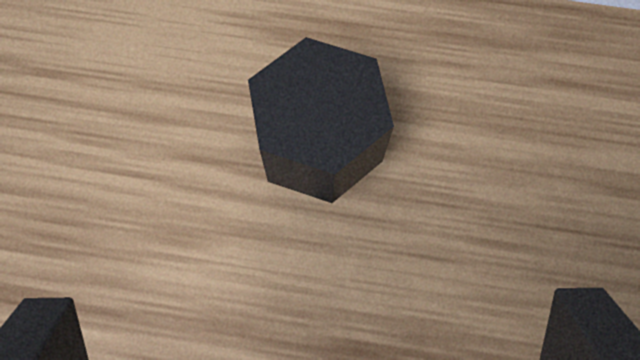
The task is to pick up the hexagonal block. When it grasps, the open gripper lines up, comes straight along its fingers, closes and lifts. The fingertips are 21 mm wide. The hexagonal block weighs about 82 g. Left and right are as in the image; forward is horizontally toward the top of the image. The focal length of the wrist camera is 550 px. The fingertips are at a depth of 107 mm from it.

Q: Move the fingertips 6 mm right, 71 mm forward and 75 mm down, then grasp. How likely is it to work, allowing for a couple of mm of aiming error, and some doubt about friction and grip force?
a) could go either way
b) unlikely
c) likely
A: b
